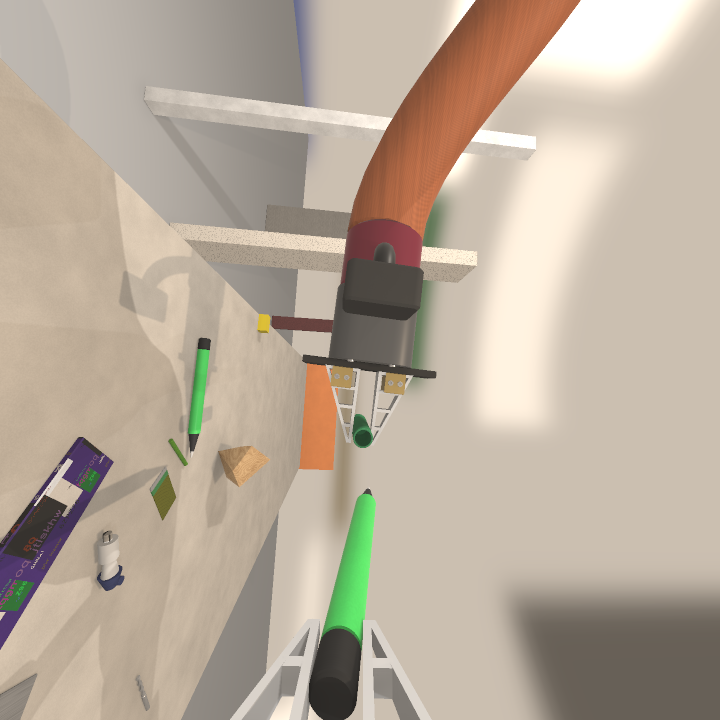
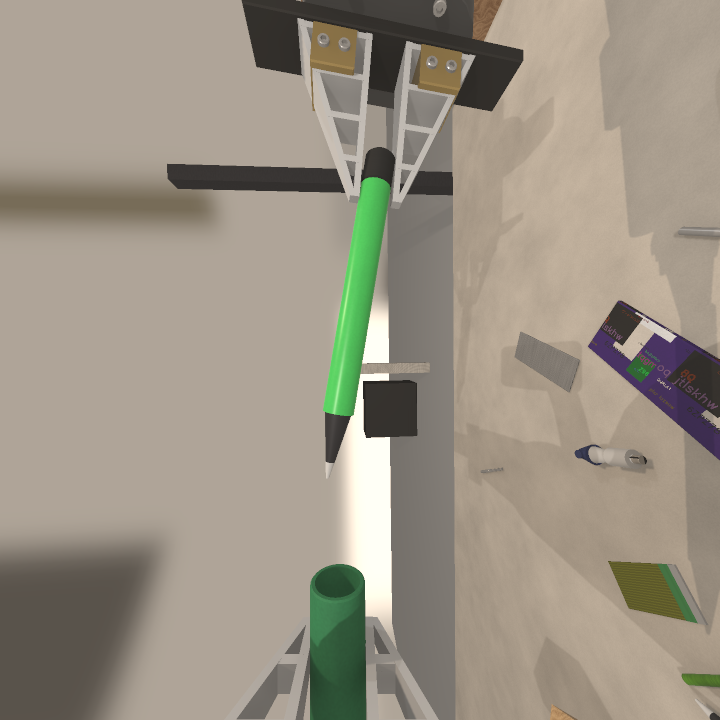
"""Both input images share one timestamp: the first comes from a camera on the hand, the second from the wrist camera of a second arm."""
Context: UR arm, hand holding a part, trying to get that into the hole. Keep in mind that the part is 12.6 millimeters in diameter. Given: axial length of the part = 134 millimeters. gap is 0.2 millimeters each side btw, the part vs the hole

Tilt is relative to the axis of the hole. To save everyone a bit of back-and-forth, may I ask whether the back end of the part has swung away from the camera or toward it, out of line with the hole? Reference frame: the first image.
Toward
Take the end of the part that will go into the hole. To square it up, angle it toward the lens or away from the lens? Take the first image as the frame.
Toward the lens
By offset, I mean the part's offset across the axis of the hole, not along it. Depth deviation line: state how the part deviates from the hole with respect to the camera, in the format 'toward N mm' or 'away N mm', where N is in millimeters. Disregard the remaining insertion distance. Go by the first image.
away 29.8 mm
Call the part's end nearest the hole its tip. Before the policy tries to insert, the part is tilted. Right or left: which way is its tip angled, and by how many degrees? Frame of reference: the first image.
Right, 9 degrees
